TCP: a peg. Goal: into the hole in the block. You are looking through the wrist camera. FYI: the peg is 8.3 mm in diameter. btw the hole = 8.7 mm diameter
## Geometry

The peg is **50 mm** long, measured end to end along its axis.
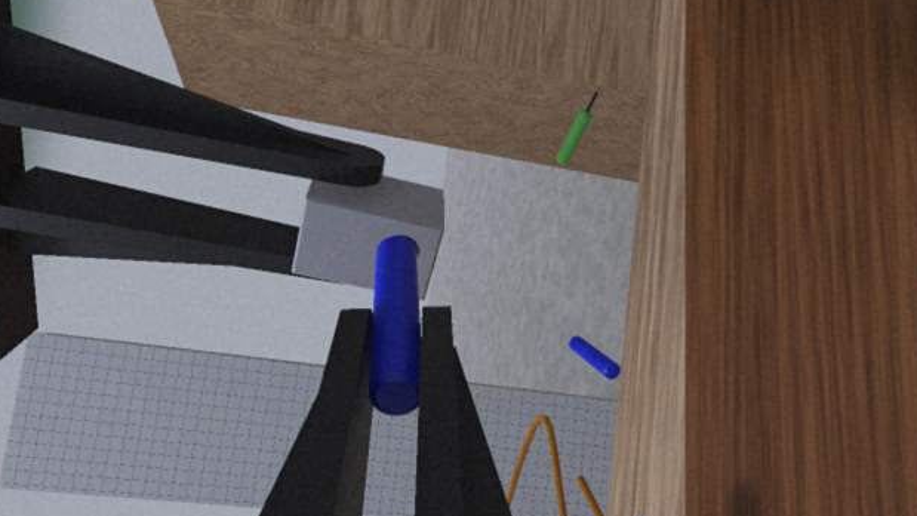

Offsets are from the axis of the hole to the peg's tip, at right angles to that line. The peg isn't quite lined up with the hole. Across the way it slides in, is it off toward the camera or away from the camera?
toward

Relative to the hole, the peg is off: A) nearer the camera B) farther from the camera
A

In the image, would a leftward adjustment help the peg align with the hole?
No

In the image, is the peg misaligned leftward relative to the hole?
Yes

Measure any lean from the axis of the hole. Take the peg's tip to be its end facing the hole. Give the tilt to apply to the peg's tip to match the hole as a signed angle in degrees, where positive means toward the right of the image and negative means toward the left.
+2°

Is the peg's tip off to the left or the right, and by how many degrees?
The left, 2°

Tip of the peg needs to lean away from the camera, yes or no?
No

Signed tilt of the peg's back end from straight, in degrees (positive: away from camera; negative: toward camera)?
-2°

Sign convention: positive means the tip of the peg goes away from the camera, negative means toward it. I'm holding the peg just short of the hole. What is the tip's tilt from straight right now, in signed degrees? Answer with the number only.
2
